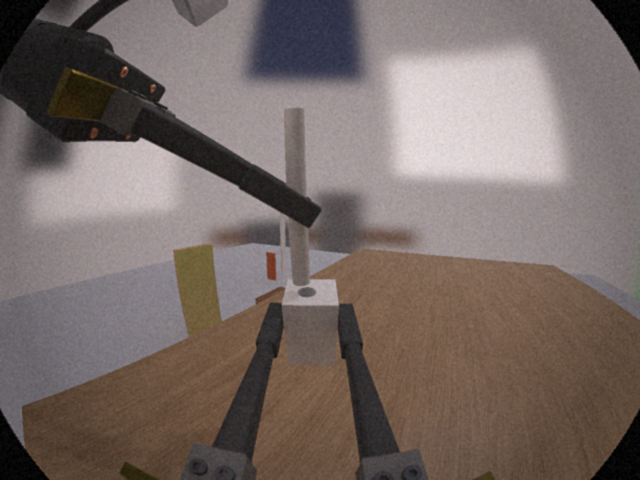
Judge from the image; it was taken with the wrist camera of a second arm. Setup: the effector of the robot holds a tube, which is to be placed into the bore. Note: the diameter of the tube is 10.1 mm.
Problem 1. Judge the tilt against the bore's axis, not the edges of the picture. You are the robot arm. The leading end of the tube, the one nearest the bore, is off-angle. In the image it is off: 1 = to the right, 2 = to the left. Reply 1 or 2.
1
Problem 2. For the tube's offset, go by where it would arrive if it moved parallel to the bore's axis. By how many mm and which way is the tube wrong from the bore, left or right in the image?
3.0 mm left
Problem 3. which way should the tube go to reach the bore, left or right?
right
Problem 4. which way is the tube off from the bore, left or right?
left
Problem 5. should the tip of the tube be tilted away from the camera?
yes
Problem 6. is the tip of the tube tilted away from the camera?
no
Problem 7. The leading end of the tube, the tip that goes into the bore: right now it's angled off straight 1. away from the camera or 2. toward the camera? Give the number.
2
